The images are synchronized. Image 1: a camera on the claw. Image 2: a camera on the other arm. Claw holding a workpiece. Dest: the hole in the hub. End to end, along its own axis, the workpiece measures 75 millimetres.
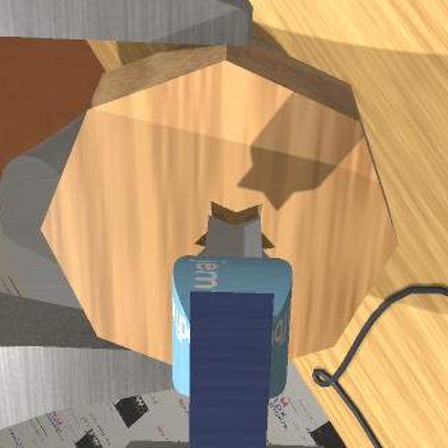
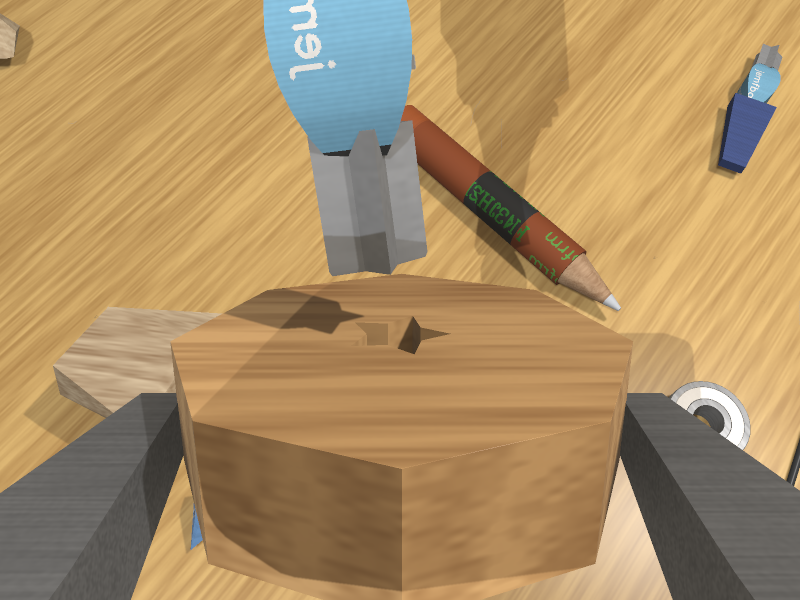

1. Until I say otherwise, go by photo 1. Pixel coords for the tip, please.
[233, 247]
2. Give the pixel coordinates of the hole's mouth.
[235, 233]
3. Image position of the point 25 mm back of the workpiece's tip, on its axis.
[231, 323]
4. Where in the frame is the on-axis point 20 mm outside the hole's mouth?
[232, 302]
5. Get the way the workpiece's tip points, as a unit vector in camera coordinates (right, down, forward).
[0.01, -0.43, 0.90]
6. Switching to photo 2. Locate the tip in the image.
[375, 262]
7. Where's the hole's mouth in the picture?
[396, 333]
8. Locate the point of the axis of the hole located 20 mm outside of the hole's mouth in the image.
[396, 167]
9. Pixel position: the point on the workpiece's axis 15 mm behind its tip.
[356, 131]
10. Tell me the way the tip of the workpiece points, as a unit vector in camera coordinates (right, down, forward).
[0.12, 0.94, 0.32]
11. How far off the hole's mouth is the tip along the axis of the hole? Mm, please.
8.9 mm
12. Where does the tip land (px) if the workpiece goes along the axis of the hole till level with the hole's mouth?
[376, 334]
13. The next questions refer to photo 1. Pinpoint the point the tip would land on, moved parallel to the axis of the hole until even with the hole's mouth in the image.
[234, 219]
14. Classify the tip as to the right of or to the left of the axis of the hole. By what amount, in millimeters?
0.2 mm left
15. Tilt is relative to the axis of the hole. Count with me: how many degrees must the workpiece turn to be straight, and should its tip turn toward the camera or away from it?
7 degrees, toward the camera.
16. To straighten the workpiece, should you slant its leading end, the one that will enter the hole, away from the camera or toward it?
toward
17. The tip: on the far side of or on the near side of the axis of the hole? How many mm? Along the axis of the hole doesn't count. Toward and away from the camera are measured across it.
2.5 mm to the near side
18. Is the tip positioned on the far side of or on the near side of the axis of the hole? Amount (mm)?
2.5 mm to the near side
